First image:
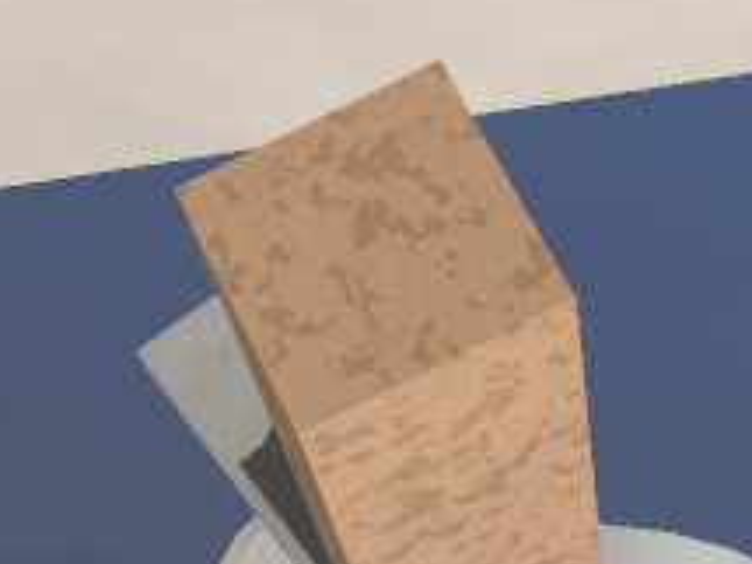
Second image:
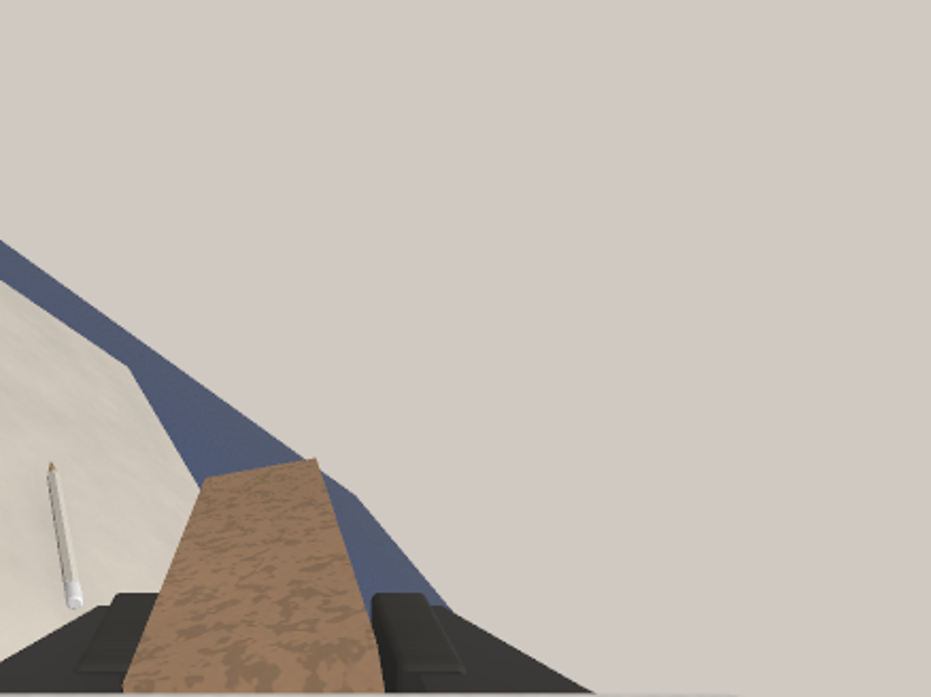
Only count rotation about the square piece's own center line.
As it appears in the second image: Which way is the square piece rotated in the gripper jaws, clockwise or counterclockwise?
Counterclockwise
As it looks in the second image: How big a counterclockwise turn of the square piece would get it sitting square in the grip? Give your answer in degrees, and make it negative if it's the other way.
-10
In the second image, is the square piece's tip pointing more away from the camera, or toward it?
Away
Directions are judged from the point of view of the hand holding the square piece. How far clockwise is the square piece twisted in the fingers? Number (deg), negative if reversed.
-10
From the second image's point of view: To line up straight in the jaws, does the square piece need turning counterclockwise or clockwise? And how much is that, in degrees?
Clockwise, 10°
